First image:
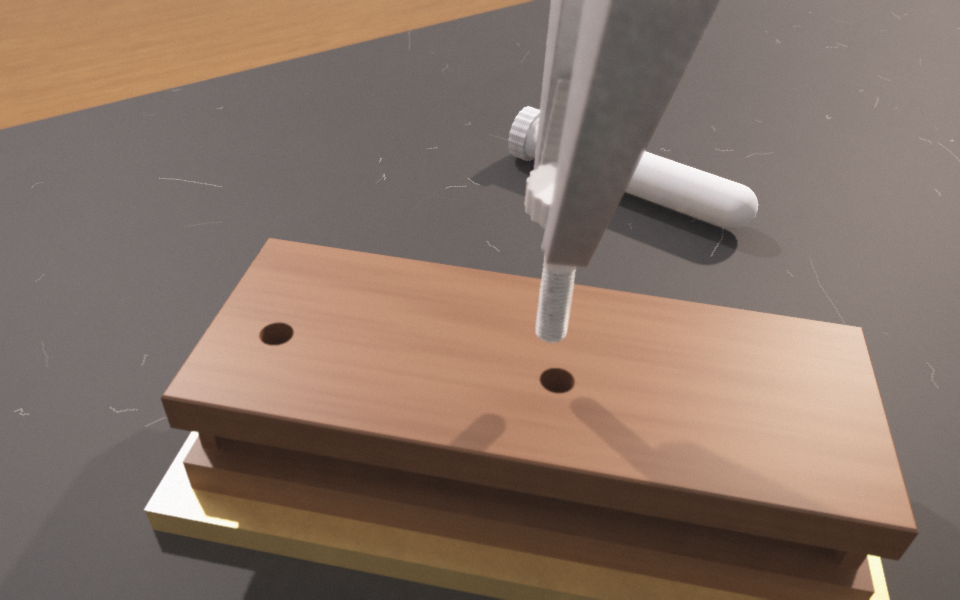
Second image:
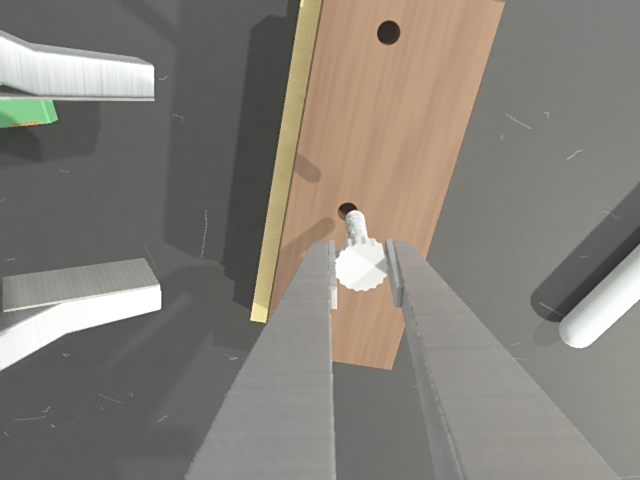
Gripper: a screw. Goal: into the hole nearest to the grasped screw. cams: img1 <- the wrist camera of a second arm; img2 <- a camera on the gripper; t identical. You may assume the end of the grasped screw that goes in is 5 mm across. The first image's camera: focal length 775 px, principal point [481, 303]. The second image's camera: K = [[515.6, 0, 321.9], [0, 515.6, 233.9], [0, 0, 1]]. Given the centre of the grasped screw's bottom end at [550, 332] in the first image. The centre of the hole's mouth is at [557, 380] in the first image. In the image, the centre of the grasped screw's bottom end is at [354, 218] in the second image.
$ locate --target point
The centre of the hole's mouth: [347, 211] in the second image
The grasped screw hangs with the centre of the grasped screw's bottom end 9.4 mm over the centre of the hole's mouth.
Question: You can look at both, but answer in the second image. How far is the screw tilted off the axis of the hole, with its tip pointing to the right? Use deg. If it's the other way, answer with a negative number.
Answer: 0

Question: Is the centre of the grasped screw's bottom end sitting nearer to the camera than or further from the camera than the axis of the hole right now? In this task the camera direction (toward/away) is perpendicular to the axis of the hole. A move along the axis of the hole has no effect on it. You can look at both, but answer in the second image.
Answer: Nearer
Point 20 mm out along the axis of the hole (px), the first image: [571, 288]
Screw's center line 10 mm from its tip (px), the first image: [557, 284]
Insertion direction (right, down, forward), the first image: [-0.04, 0.75, 0.66]
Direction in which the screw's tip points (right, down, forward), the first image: [-0.04, 0.75, 0.66]
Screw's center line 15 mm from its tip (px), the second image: [358, 242]
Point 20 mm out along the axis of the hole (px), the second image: [351, 242]
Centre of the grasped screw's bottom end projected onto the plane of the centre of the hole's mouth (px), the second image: [352, 205]
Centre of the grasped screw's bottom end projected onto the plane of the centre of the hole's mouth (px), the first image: [545, 373]

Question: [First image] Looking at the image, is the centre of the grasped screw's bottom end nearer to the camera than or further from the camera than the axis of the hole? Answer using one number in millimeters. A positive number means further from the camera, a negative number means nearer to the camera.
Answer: +1.1

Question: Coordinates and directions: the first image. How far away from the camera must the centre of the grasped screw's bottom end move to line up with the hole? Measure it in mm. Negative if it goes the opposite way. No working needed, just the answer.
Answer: -1.1
